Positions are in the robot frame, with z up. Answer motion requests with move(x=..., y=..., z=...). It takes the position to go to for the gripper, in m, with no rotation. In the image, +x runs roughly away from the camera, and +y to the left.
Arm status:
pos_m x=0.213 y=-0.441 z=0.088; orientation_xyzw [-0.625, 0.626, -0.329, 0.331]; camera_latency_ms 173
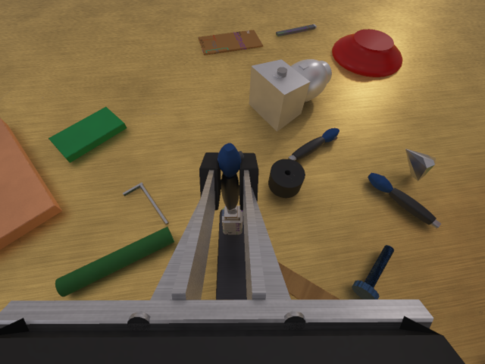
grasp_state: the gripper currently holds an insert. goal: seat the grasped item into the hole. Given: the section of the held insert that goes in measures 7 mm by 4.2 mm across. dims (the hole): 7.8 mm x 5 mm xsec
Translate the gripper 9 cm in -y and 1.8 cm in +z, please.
move(x=0.213, y=-0.531, z=0.106)

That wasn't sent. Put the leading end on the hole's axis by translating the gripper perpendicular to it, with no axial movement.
move(x=0.215, y=-0.442, z=0.088)
